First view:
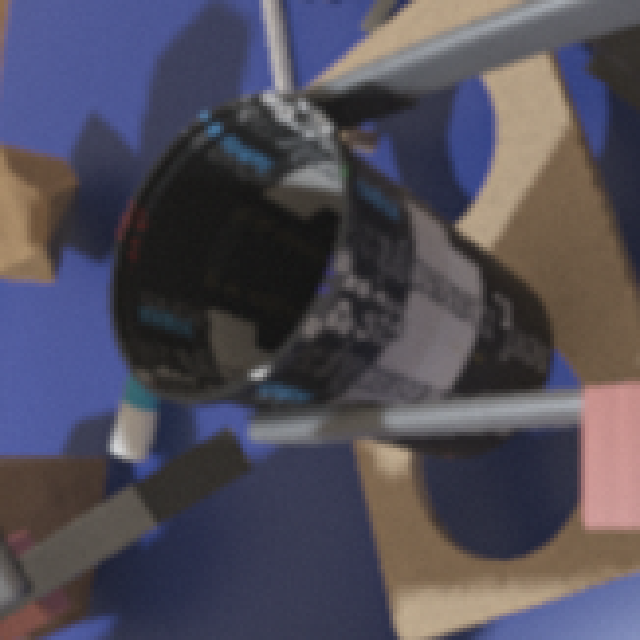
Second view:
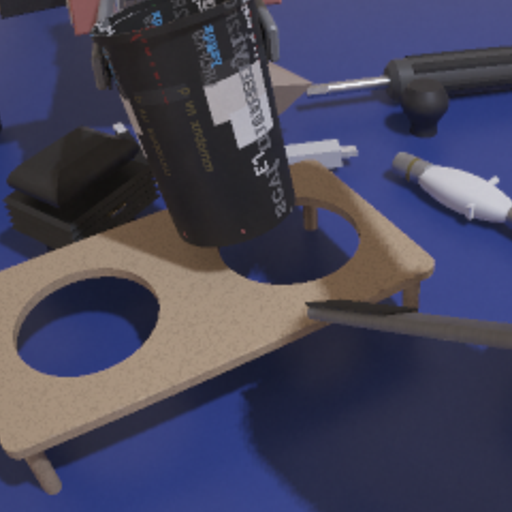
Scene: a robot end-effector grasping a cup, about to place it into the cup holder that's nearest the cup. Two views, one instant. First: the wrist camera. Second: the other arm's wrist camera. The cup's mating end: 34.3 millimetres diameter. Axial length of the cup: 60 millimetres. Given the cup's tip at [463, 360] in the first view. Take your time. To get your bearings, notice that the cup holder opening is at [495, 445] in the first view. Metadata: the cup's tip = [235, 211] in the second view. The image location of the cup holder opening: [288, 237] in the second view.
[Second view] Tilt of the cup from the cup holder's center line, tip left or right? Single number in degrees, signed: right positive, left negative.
+9
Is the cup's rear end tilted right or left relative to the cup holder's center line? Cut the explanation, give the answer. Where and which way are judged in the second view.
left
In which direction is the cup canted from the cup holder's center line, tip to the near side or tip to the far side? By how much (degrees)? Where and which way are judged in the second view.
near side, 6°
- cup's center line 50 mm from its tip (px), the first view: [267, 266]
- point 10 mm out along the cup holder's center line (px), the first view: [460, 443]
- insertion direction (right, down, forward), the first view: [0.74, 0.00, 0.68]
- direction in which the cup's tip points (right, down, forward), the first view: [0.64, 0.15, 0.76]
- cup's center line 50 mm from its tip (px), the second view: [183, 41]
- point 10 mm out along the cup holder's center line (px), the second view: [286, 208]
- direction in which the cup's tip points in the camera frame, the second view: [0.20, 0.83, 0.52]
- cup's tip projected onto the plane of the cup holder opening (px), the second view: [240, 242]
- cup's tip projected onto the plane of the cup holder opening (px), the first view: [502, 367]
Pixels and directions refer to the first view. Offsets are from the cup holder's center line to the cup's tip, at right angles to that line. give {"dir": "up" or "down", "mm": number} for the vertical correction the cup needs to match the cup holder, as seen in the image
{"dir": "down", "mm": 14.0}
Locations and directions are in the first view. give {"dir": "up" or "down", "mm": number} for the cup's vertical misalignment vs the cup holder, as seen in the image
{"dir": "up", "mm": 14.0}
